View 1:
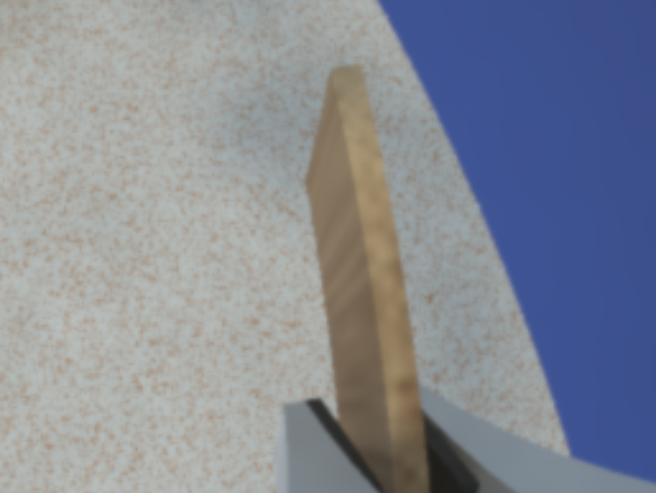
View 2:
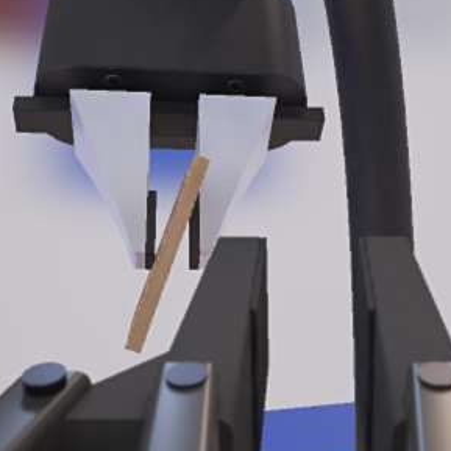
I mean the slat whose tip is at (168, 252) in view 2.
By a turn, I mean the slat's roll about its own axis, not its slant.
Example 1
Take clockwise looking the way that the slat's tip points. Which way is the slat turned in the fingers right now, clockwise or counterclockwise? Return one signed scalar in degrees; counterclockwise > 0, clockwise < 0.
19
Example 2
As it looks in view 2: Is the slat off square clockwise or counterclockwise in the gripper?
Clockwise
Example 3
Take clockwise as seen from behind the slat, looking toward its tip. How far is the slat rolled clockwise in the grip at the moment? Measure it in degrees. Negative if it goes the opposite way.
-19
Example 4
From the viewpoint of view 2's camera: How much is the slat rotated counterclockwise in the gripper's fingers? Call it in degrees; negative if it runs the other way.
-19
